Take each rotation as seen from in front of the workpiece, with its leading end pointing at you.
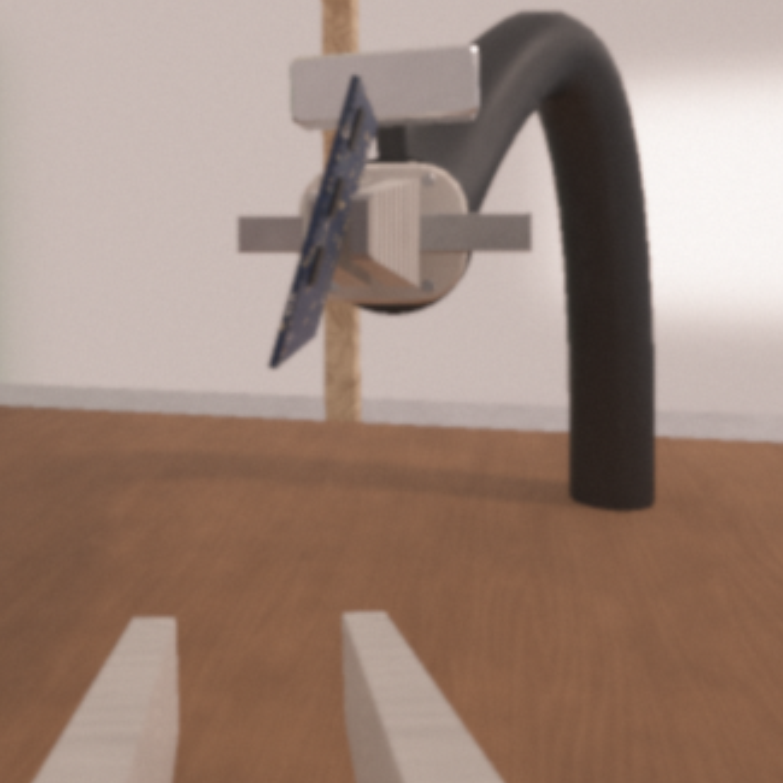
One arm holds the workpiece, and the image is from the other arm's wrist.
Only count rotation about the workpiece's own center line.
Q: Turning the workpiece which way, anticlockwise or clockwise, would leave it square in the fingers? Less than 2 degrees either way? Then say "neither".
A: Anticlockwise
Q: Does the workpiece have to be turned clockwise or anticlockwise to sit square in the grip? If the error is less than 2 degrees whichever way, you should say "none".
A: Anticlockwise
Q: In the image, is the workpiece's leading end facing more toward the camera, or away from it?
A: Toward
